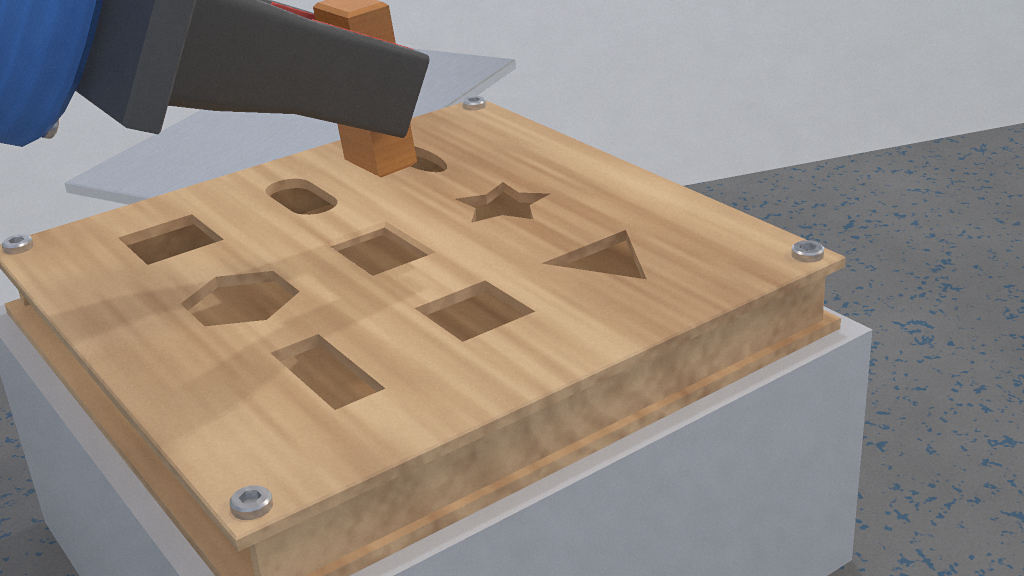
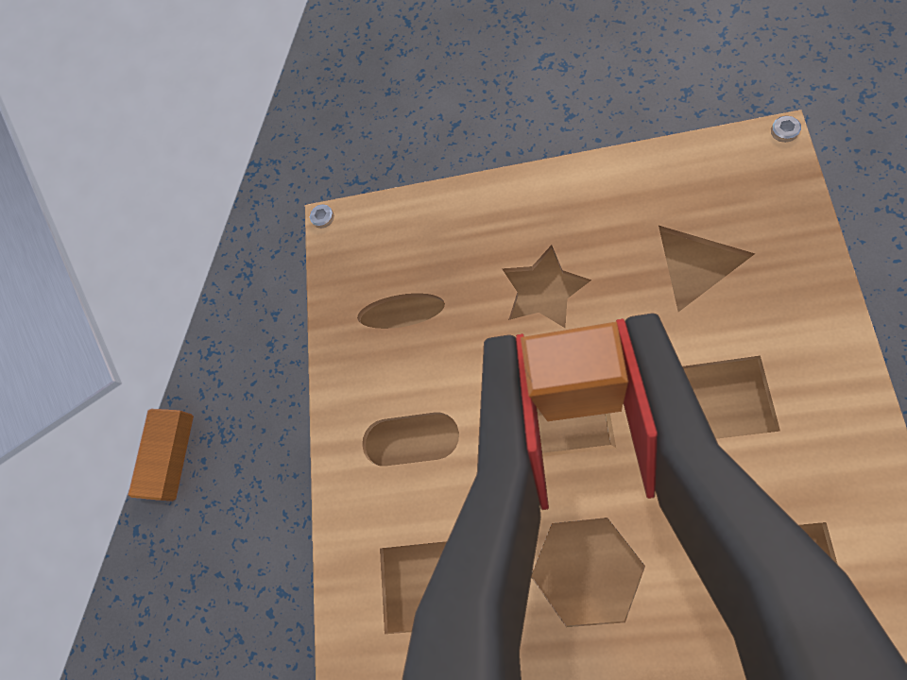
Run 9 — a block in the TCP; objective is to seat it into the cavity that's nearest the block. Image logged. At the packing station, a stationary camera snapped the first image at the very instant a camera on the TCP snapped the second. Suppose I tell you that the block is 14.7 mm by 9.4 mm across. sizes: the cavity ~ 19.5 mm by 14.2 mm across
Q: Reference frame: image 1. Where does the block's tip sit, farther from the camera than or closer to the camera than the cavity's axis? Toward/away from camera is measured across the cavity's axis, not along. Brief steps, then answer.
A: Tip at (381, 164), cavity at (379, 247)
Gap along the axis ≈ 21.0 mm
Pushed straight in, it lands at (391, 252)
Its miss has a component of 6.2 px closer to the camera
Scale that way ≈ 2.01 px/mm
Offset = 6.2 / 2.01 = 3.1 mm
Answer: Closer

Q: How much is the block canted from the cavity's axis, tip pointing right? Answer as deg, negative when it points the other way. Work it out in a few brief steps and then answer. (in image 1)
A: Tip at (381, 164)
30 mm back along its center line: (354, 26)
If it were straight, that would be at (364, 26)
The difference has a component of 10.1 px left
At about 5.0 px/mm, that's 10.1 / 5.0 = 2.0 mm
Its back end leans asin(2.0 / 30) = 4° that way, so its tip points right
Answer: 4

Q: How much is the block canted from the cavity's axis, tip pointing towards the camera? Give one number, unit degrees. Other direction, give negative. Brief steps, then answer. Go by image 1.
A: Tip at (381, 164)
30 mm back along its center line: (354, 26)
If it were straight, that would be at (364, 26)
The difference has a component of 0.8 px farther from the camera
At about 1.44 px/mm, that's 0.8 / 1.44 = 0.6 mm
Its back end leans asin(0.6 / 30) = 1° that way, so its tip points closer to the camera
Answer: 1

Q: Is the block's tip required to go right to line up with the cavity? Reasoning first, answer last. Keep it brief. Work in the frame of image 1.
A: Tip at (381, 164), cavity at (379, 247)
Gap along the axis ≈ 21.0 mm
Pushed straight in, it lands at (391, 252)
Its miss has a component of 11.8 px right
Scale that way ≈ 4.54 px/mm
Offset = 11.8 / 4.54 = 2.6 mm
Answer: No
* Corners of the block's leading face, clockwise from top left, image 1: (350, 162), (381, 151), (412, 165), (381, 177)
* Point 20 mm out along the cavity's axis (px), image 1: (368, 164)
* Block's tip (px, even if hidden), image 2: (580, 394)
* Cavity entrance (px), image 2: (563, 419)
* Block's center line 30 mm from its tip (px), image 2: (573, 364)
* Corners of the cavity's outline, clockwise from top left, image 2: (518, 395), (600, 384), (611, 444), (526, 454)
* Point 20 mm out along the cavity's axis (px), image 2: (561, 402)
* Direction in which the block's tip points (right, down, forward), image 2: [0.23, 0.24, 0.94]
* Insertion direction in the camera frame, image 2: [0.19, 0.30, 0.94]
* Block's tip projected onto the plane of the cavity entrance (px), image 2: (579, 413)

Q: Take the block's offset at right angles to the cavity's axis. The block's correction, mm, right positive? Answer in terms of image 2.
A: -3.8 mm

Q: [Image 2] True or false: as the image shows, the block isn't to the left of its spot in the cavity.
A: True
